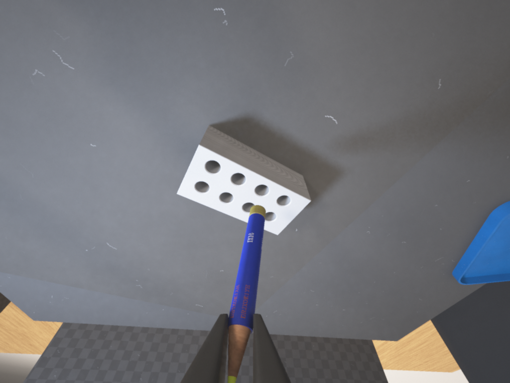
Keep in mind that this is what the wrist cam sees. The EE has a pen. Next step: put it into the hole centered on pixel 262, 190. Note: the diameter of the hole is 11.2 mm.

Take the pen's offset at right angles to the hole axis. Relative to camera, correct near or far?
Far
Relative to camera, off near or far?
Near
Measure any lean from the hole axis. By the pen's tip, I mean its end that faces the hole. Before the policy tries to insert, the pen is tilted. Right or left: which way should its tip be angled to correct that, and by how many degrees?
Left, 7 degrees
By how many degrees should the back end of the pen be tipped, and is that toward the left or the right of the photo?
7°, toward the right.
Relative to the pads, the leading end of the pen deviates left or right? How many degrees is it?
right, 7°
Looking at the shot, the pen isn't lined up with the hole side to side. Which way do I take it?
Right
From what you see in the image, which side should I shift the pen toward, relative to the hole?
The right
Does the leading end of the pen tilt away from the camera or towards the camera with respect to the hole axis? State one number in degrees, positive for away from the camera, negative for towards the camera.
1
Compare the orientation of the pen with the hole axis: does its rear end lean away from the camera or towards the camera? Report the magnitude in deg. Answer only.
towards, 1°
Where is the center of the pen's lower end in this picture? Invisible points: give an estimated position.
(258, 209)
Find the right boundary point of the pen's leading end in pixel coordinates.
(264, 210)
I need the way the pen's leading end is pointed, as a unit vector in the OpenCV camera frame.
[0.12, -0.59, 0.80]
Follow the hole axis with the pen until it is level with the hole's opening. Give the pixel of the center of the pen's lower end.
(257, 181)
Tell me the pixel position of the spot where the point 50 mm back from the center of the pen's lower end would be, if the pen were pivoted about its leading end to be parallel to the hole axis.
(259, 284)
